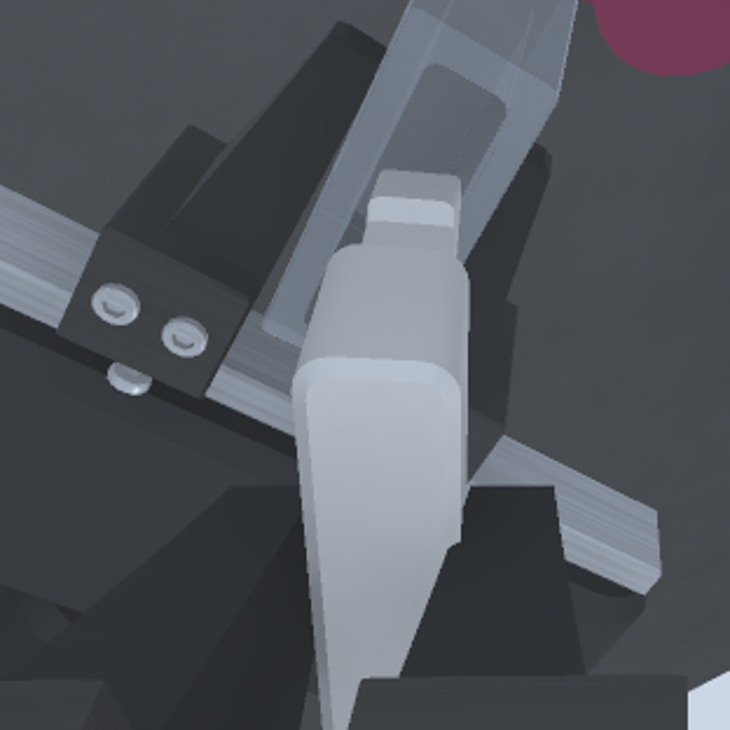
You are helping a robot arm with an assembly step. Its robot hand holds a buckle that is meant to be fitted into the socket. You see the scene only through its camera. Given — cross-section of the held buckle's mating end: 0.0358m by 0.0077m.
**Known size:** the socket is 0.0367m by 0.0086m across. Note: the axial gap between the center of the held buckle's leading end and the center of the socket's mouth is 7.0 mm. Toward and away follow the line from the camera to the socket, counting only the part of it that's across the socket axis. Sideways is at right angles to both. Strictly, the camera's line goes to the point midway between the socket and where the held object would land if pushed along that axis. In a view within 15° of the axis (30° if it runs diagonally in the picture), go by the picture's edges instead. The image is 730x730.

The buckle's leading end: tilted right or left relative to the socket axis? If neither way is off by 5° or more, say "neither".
neither
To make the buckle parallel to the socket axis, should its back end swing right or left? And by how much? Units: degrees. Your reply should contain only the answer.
3.7° left
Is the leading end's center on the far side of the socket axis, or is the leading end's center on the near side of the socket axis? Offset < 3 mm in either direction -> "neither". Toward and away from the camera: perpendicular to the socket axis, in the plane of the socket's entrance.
Far side
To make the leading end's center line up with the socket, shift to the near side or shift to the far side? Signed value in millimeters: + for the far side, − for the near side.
-5.8
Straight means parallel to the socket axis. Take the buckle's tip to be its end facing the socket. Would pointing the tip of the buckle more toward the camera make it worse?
No
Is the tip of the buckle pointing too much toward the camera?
No
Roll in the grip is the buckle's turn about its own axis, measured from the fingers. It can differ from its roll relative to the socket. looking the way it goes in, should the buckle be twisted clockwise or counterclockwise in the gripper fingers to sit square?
counterclockwise
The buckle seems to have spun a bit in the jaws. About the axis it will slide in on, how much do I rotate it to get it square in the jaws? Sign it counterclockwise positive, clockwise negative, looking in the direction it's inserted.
7.2°
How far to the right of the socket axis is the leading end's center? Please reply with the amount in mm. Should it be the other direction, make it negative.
5.4
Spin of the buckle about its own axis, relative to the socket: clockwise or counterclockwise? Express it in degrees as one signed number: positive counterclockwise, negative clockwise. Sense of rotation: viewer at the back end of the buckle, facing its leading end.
24.5
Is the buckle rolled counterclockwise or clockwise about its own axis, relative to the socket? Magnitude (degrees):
24.5° counterclockwise
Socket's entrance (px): [398, 222]
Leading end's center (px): [422, 319]
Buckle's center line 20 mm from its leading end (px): [409, 421]
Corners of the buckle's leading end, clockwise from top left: [379, 168], [460, 175], [459, 447], [389, 445]
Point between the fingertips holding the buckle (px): [403, 508]
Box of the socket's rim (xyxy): [299, 57, 512, 356]
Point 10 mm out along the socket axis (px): [378, 275]
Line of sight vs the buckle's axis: 27.7°
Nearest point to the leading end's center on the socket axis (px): [385, 258]
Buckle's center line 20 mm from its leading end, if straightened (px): [384, 446]
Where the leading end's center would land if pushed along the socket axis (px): [433, 282]
